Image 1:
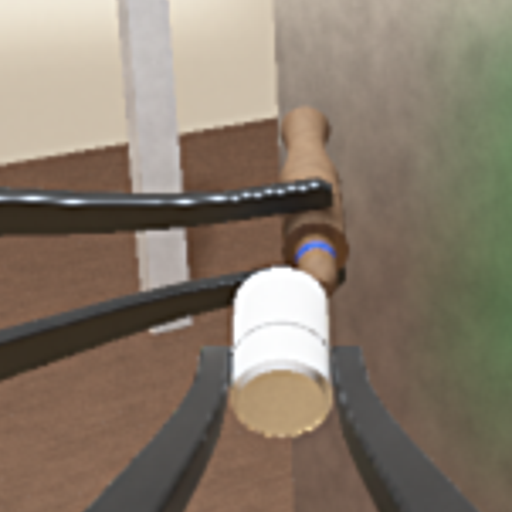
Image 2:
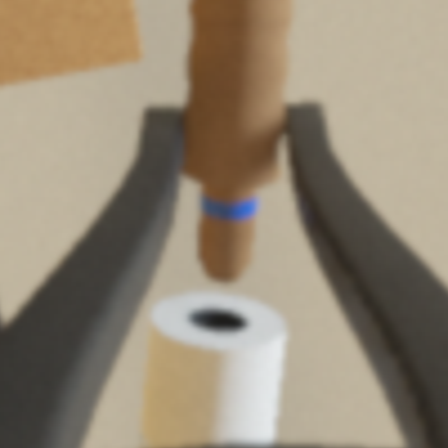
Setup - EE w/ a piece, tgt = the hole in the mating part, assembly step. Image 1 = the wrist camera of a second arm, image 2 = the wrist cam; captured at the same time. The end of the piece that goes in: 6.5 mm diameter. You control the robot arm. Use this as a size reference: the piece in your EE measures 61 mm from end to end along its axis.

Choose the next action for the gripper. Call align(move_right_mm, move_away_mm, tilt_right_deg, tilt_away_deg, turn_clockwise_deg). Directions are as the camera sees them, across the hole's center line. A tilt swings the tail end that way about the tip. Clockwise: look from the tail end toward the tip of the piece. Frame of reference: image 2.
align(-0.1, -6.3, 2, 2, 0)

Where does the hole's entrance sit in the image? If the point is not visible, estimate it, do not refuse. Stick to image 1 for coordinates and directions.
[281, 307]

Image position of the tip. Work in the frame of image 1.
[318, 291]

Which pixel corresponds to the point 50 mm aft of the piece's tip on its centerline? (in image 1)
[307, 155]

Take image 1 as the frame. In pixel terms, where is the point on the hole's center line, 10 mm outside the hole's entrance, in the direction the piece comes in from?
[281, 273]

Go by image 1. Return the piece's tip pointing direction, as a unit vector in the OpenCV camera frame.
[0.02, 0.54, -0.84]

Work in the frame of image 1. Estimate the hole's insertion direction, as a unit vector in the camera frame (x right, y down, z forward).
[0.00, 0.58, -0.82]

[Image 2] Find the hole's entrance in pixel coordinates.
[218, 320]

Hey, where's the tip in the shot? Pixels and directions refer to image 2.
[223, 276]

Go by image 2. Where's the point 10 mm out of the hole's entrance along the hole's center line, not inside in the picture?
[226, 236]

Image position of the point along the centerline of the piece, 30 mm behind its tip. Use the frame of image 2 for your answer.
[240, 23]

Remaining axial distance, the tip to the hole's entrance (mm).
2.8 mm

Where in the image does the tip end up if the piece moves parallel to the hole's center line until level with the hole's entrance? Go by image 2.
[221, 298]

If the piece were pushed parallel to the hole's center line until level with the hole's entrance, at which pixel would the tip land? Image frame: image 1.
[319, 300]

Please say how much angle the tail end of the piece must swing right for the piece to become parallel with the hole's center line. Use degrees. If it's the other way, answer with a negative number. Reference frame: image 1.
1
